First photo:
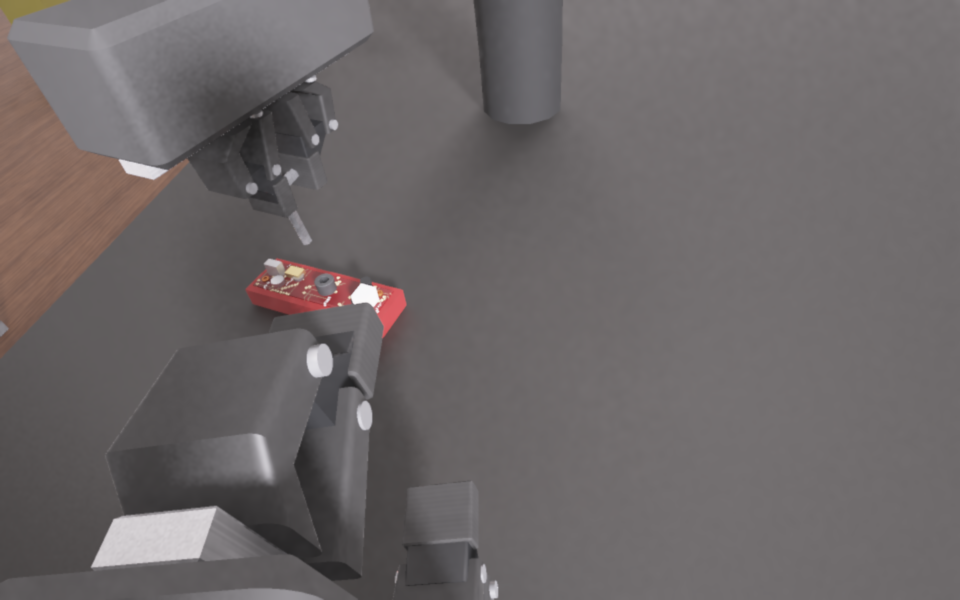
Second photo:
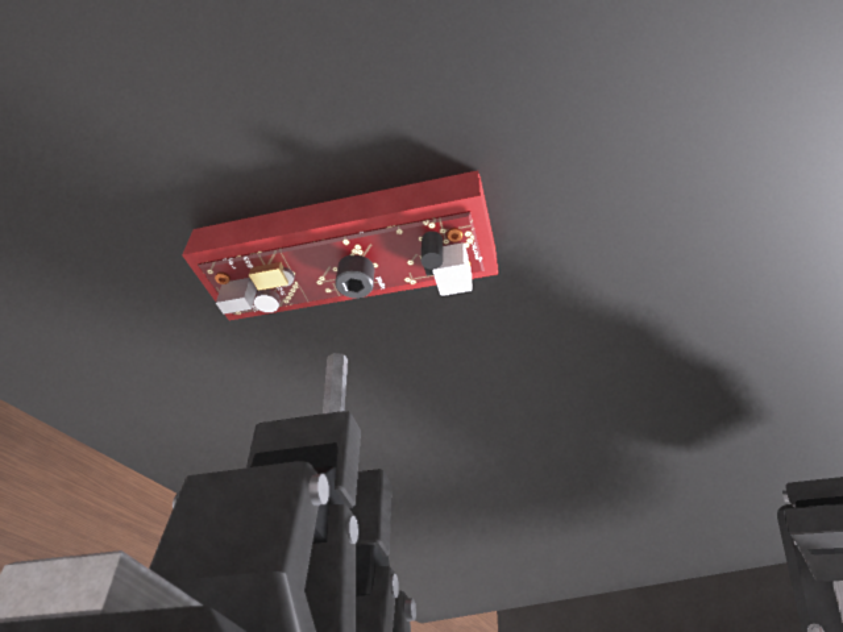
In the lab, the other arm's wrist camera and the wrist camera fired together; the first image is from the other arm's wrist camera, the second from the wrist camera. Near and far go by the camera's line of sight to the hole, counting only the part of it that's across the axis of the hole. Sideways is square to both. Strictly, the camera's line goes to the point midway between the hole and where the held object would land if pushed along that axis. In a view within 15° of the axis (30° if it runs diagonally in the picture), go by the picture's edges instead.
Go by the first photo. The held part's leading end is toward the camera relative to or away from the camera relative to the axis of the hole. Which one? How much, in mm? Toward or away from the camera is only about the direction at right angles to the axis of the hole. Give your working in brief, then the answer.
The first photo: leading end at [307, 241], hole at [323, 279]
The second photo: leading end at [337, 357], hole at [354, 285]
Let g be the gap along the axis, d the offset away from the first photo's camera, and s the offset to the right in the first photo
s ≈ -1.0 mm
In the first photo it looks 21.0 mm out along the axis: 0.78 g + 0.63 d = 21.0
In the second photo it looks -1.8 mm across the axis (right is positive): -0.95 d + 0.31 s = -1.8
Solving: g = 25.7 mm, d = 1.6 mm
So: away, 1.6 mm

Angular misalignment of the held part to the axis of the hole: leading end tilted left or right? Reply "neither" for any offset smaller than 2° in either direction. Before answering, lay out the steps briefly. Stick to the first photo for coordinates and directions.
Leading end at [307, 241]
10 mm back along its center line: [299, 227]
If it were straight, that would be at [301, 226]
The difference has a component of 2.0 px left
At about 2.07 px/mm, that's 2.0 / 2.07 = 1.0 mm
Its rear end leans asin(1.0 / 10) = 6° that way, so its leading end points right
So: right
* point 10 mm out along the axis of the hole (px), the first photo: [318, 265]
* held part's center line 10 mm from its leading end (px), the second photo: [335, 392]
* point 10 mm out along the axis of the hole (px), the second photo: [350, 311]
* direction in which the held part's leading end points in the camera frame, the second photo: [-0.02, -0.81, 0.58]
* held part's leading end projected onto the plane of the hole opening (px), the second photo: [347, 286]
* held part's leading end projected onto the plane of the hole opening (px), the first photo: [321, 278]
